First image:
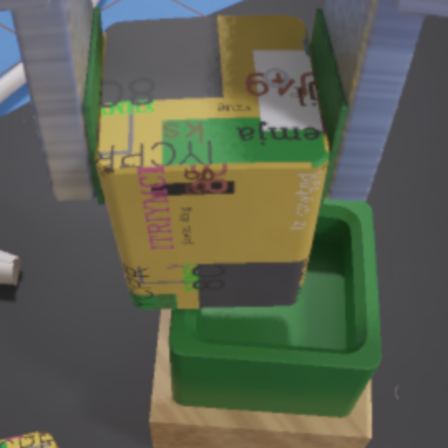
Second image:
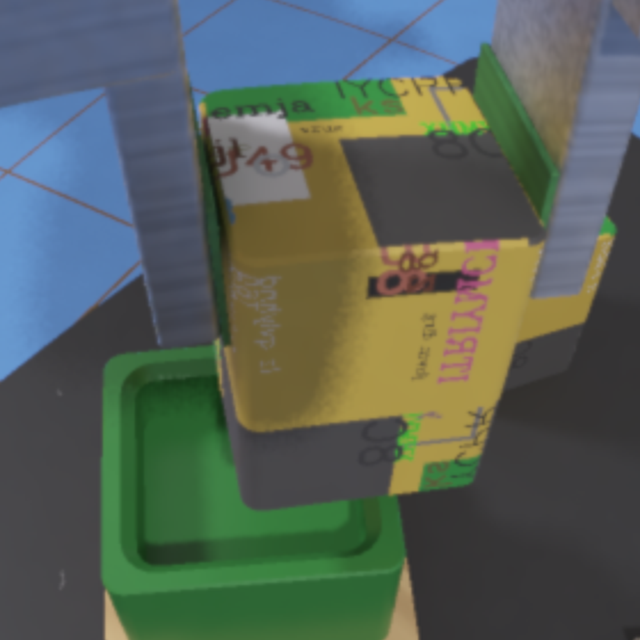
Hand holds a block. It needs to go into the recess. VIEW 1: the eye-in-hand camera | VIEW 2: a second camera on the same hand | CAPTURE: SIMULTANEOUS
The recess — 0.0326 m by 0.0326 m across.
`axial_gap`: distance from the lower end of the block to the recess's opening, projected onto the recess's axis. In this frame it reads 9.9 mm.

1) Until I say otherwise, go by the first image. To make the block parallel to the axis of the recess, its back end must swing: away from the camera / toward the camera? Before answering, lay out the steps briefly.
If it were straight, the block would be seen about 36° from end-on
It's seen about 32° from end-on
Its back end leans 36 - 32 = 4° toward the camera, so its lower end points away from the camera
Final answer: away

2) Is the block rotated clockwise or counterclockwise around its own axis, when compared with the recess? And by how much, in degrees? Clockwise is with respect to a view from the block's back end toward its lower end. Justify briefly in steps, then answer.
Across its lower end, its midline runs from (134, 239) to (291, 235)
Matched to the recess, that would run from (135, 233) to (291, 240)
So it's rolled about 5° counterclockwise
Final answer: 5° counterclockwise

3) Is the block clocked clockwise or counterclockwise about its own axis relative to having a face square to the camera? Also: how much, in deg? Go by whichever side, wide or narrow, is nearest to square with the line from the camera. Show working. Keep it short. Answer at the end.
Across its lower end, its midline runs from (134, 239) to (291, 235)
Square to the camera, that would run from (134, 238) to (291, 235)
So it's rolled about 1° counterclockwise
Final answer: 1° counterclockwise

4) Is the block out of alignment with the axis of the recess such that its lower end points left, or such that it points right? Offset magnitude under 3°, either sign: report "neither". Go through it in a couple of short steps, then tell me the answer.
Lower end at (213, 236)
30 mm back along its center line: (210, 137)
If it were straight, that would be at (217, 129)
The difference has a component of 6.1 px left
At about 6.33 px/mm, that's 6.1 / 6.33 = 1.0 mm
Its back end leans asin(1.0 / 30) = 2° that way, so its lower end points right
Final answer: neither

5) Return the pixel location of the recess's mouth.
(278, 269)

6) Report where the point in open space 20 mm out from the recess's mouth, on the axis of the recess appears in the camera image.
(289, 210)

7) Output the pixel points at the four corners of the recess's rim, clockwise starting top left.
(203, 201), (352, 214), (358, 346), (193, 333)

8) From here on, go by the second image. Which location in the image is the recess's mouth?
(244, 452)

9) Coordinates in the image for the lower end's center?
(340, 406)

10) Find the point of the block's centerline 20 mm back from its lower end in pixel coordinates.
(350, 302)

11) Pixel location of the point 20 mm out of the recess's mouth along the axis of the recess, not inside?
(236, 368)

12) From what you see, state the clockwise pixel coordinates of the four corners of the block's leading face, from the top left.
(215, 339), (419, 318), (476, 482), (247, 512)

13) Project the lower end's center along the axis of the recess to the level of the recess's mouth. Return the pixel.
(338, 445)

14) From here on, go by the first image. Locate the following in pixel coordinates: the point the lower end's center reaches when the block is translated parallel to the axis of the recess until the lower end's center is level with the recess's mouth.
(212, 264)

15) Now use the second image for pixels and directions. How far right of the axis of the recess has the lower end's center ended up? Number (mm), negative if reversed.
13.6

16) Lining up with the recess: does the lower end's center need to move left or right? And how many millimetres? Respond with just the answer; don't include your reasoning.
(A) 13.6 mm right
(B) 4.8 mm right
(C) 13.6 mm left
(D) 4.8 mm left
C
